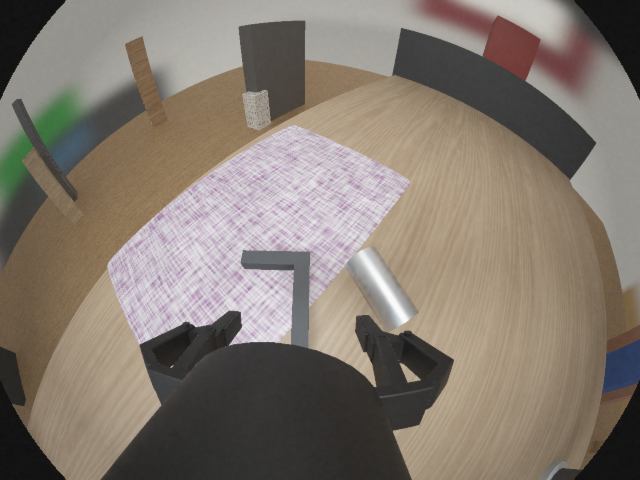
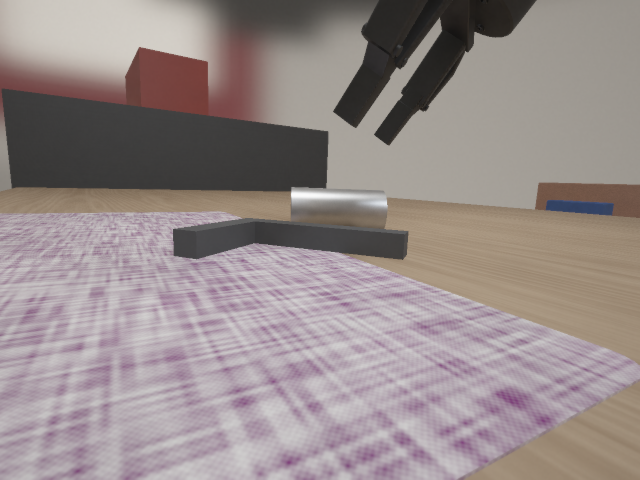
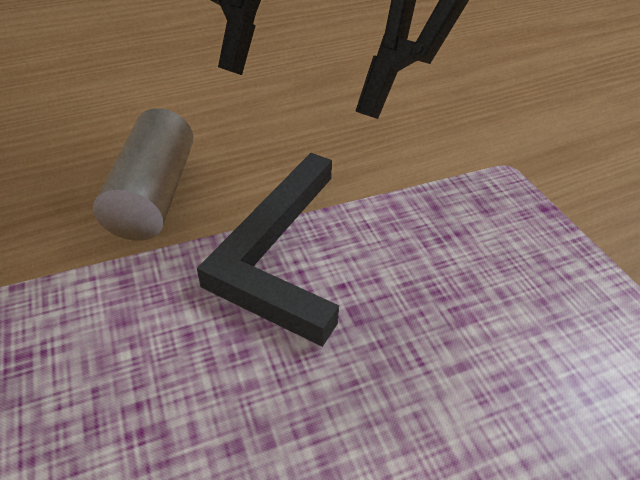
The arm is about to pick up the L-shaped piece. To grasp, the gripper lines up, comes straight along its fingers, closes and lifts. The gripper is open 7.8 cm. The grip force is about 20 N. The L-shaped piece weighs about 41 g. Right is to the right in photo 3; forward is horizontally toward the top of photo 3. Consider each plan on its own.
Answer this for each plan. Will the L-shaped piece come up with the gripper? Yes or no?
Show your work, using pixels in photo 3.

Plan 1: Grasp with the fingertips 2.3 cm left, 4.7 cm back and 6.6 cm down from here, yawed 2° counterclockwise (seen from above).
Open fingertips: (197, 216) and (312, 264)
Their height above the table: 1.0 cm
Way in: clear.
The fingers overlap it by 1.2 cm from their tips.
Width at the pads: 1.5 cm
Once gripped, the pads press on it head-on.
Weight: about 41 g
Center of mass: (274, 243)
The pads can hold that.
Answer: Yes

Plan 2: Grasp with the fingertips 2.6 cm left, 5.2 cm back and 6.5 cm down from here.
Open fingertips: (192, 218) and (306, 270)
Their height above the table: 1.1 cm
Way in: clear.
The fingers overlap it by 1.0 cm from their tips.
Width at the pads: 1.5 cm
Once gripped, the pads press on it head-on.
Weight: about 41 g
Center of mass: (274, 243)
The pads can hold that.
Answer: Yes

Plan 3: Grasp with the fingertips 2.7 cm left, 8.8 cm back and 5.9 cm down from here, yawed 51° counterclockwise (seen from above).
Open fingertips: (157, 306) and (308, 266)
Their height above the table: 1.7 cm
Way in: clear.
The fingers overlap it by 0.2 cm from their tips.
They meet a corner or a slope.
That's too steep for friction to hold.
Answer: No

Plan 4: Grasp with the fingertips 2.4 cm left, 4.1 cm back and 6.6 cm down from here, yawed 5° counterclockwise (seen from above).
Open fingertips: (195, 211) and (313, 253)
Their height above the table: 1.0 cm
Way in: clear.
The fingers overlap it by 1.1 cm from their tips.
Width at the pads: 1.6 cm
Once gripped, the pads press on it head-on.
Weight: about 41 g
Center of mass: (274, 243)
The pads can hold that.
Answer: Yes

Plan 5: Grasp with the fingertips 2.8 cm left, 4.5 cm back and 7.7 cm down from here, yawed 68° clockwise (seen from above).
Open fingertips: (229, 301) and (260, 205)
Their height above the table: -0.1 cm
Way in: a finger hits the L-shaped piece at (289, 186).
Answer: No

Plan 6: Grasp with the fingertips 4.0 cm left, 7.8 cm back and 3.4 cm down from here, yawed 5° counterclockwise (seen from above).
Open fingertips: (141, 212) and (277, 262)
Their height above the table: 4.2 cm
Way in: clear.
Between the pads: nothing. They close 4.0 cm to the side of it.
Answer: No

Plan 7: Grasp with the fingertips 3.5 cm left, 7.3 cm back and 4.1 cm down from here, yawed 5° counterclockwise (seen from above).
Open fingertips: (157, 215) and (290, 264)
Their height above the table: 3.5 cm
Way in: clear.
Between the pads: nothing. They close 2.0 cm short of it.
Answer: No
